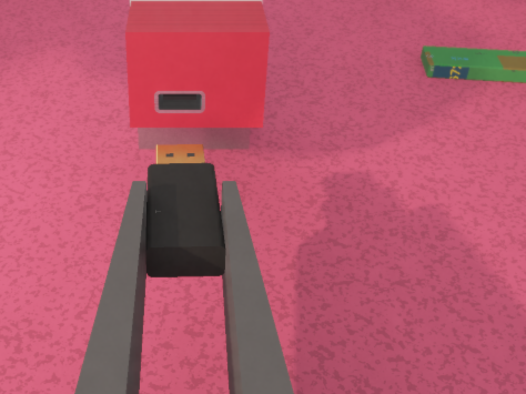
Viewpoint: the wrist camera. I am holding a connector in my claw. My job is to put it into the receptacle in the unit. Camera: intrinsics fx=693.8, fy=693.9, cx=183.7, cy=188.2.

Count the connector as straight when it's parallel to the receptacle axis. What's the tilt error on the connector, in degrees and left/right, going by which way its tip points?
2° left
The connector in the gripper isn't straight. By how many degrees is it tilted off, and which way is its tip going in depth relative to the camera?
2°, tip away from the camera
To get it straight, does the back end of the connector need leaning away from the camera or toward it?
Away from the camera
